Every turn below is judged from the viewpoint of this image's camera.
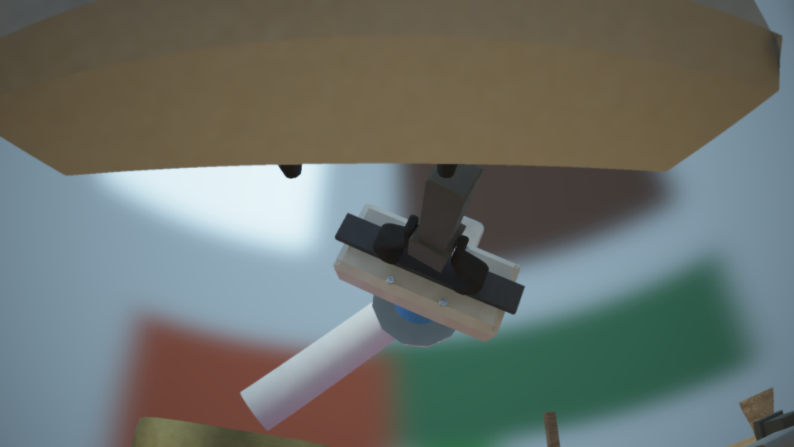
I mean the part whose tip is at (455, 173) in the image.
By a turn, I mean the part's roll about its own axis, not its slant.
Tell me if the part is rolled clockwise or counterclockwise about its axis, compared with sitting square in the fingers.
clockwise

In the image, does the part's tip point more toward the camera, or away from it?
toward

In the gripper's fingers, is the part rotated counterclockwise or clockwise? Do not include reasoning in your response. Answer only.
clockwise
